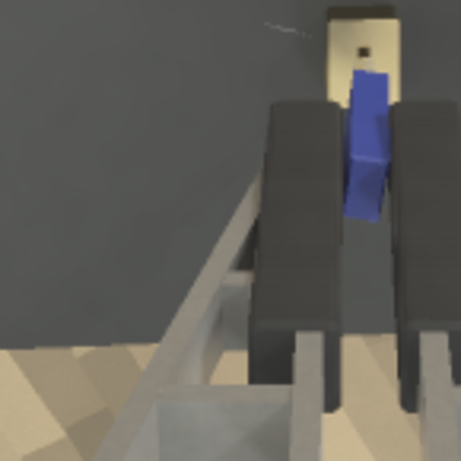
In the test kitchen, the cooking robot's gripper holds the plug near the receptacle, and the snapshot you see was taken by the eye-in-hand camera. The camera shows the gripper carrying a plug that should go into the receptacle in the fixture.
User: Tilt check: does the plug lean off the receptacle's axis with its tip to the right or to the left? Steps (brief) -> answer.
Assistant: Tip at (367, 72)
20 mm back along its center line: (365, 148)
If it were straight, that would be at (387, 149)
The difference has a component of 20.6 px to the left
At about 10.67 px/mm, that's 20.6 / 10.67 = 1.9 mm
Its tail end leans asin(1.9 / 20) = 5° that way, so its tip points to the right
Final answer: Right
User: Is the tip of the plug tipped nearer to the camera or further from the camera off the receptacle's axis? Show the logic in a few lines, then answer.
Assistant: If it were straight, the plug would be seen about 22° from end-on
It's seen about 21° from end-on
Its tail end leans 22 - 21 = 1° nearer to the camera, so its tip points further from the camera
Final answer: Further
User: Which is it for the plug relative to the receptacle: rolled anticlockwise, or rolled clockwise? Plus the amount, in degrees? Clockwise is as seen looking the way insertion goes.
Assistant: 9 deg clockwise
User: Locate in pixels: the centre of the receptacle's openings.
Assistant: (364, 64)
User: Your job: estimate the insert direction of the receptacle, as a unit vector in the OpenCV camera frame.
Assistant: [-0.07, -0.37, 0.93]
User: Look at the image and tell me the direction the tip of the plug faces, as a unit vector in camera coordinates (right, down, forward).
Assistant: [0.03, -0.36, 0.93]
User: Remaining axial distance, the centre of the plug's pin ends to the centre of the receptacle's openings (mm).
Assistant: 2.5 mm
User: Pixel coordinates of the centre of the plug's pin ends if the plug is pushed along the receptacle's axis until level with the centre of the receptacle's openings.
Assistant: (364, 63)
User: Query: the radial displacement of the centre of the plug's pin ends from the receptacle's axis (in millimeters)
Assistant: 0.1
